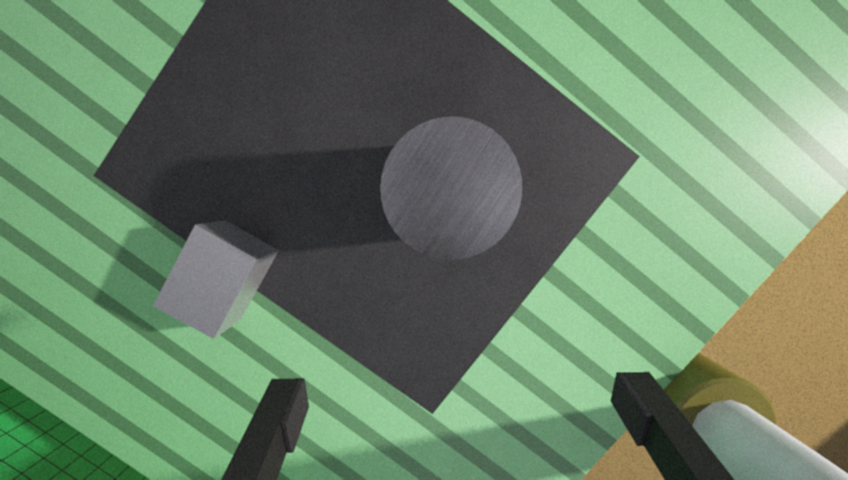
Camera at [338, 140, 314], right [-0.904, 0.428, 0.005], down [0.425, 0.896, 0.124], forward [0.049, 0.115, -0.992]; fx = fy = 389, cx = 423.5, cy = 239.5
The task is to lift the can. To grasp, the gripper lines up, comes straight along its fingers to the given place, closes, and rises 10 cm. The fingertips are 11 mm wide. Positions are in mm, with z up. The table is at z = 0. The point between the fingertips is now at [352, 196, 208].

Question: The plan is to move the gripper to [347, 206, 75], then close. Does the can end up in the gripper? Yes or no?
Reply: No

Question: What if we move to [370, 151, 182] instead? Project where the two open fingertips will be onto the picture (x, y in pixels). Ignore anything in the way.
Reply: [224, 260] and [479, 256]

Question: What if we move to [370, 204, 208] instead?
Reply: [267, 440] and [567, 435]
